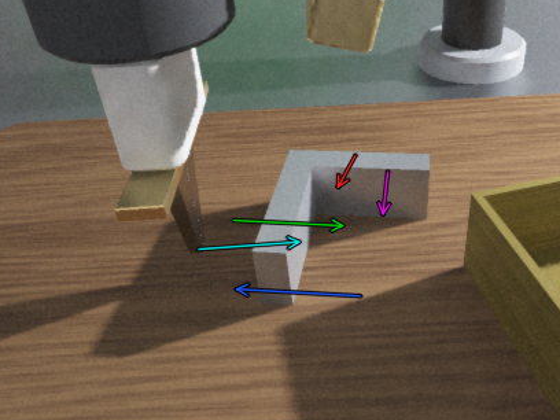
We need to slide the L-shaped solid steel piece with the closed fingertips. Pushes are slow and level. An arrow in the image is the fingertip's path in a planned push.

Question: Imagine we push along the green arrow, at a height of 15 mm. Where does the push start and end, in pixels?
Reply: From (232, 220) to (342, 225)

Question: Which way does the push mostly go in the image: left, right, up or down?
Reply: right

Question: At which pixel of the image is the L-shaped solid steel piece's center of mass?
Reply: (327, 204)

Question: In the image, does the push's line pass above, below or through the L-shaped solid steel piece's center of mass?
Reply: Below it

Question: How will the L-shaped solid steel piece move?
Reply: It slides, and turns counterclockwise by about 25° (seen from above).
